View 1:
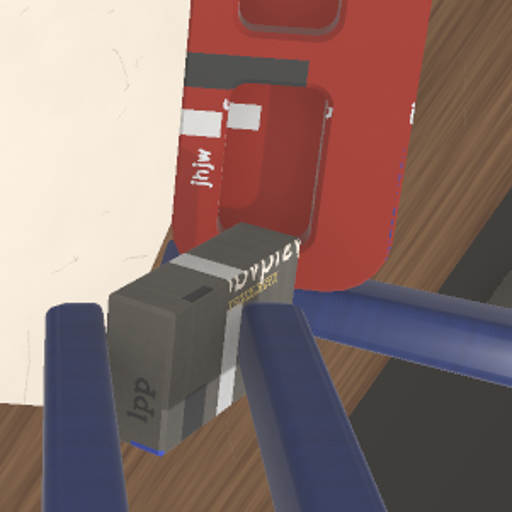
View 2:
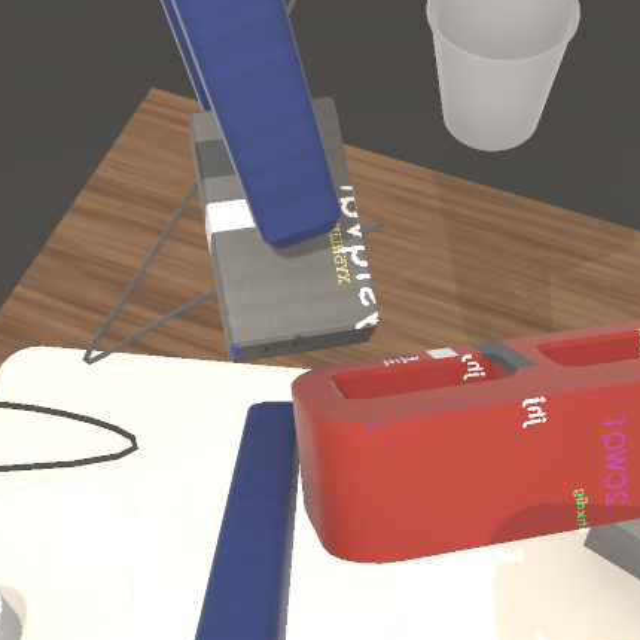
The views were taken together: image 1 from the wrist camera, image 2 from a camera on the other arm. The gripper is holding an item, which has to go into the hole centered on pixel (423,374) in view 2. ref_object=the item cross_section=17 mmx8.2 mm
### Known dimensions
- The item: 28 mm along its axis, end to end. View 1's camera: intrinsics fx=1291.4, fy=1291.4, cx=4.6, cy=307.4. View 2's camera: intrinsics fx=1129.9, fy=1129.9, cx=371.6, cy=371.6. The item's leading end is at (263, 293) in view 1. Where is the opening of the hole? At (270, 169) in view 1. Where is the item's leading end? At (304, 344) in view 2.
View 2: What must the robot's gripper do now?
Tilt the item's back end 6 degrees to the right and 27 degrees toward the viewer, pivoting on its tip. Move the item 13.5 mm to the right and 3.5 mm away from the viewer. Then push it straight in.
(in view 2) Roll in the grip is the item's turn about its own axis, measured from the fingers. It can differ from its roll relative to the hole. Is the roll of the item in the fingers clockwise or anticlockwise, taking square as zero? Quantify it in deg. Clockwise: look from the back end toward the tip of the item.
clockwise, 1 degree
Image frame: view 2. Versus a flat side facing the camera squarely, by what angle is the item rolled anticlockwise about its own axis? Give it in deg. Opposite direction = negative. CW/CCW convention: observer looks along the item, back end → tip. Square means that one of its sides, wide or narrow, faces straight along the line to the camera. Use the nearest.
8
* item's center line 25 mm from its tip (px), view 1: (151, 365)
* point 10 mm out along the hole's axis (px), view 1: (269, 195)
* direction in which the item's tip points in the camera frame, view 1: [0.62, -0.32, 0.72]
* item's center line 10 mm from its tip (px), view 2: (288, 262)
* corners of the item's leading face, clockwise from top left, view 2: (236, 347), (377, 325), (367, 342), (233, 363)
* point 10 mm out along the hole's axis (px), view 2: (416, 292)
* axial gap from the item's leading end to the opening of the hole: 5.8 mm
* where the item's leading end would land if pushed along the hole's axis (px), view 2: (309, 393)
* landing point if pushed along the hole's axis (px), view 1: (263, 276)
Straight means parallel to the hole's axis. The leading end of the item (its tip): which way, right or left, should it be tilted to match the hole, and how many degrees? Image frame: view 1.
Left, 27°
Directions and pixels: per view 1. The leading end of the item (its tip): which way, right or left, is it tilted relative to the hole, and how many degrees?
Right, 27°
